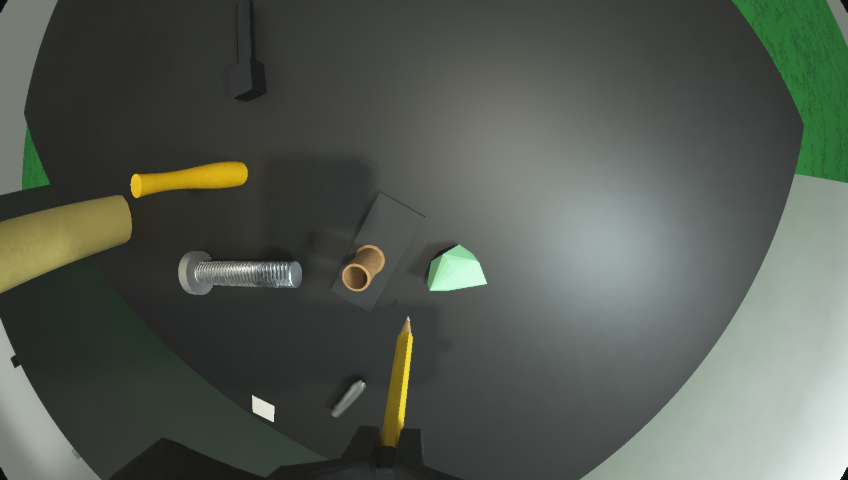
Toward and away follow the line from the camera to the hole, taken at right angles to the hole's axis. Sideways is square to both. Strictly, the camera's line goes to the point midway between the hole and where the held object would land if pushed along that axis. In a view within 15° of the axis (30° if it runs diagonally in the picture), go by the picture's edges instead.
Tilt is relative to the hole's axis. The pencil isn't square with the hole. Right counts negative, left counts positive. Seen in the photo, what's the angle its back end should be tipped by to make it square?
6°
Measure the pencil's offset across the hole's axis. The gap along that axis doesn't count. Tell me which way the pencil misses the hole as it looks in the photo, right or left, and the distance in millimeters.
Right, 38.0 millimeters
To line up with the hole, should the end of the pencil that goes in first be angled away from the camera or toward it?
away
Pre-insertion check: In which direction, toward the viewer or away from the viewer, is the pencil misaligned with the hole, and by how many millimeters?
Away from the viewer, 7.2 mm
